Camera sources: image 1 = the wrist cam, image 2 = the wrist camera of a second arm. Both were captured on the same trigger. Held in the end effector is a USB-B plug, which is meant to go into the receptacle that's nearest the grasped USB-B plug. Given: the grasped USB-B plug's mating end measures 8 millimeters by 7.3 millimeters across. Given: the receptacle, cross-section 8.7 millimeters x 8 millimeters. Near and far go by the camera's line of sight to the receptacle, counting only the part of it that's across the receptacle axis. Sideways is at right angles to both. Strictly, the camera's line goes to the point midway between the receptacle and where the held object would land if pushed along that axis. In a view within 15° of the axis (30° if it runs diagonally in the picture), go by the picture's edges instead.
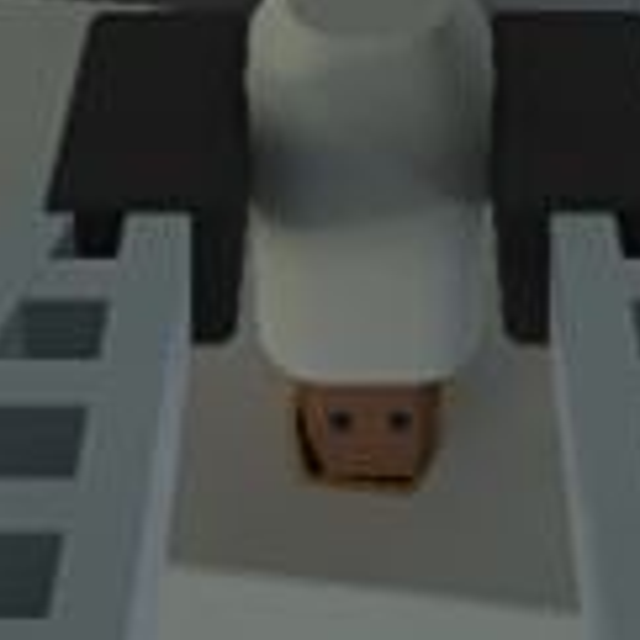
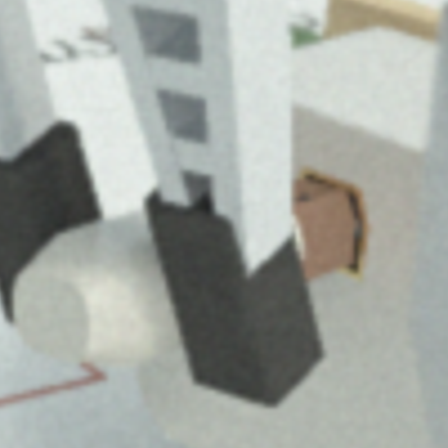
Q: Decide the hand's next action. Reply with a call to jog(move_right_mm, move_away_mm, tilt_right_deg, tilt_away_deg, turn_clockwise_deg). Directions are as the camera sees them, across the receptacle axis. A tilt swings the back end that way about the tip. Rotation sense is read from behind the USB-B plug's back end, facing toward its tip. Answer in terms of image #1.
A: jog(-0.3, 0.2, -1, 0, 8)
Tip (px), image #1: (370, 421)
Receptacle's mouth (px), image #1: (366, 419)
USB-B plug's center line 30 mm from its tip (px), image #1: (370, 104)
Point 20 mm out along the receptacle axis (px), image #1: (362, 216)
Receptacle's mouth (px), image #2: (326, 220)
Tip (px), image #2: (323, 218)
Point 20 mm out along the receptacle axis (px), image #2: (201, 267)
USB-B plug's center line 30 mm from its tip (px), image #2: (126, 288)
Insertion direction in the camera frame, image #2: [0.68, -0.09, 0.73]
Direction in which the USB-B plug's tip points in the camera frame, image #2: [0.69, -0.09, 0.72]
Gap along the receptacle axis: 0.2 mm
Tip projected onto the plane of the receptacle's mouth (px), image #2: (324, 218)
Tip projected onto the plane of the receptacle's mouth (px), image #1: (370, 422)
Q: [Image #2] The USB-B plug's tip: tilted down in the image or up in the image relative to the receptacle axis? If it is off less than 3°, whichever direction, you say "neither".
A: neither
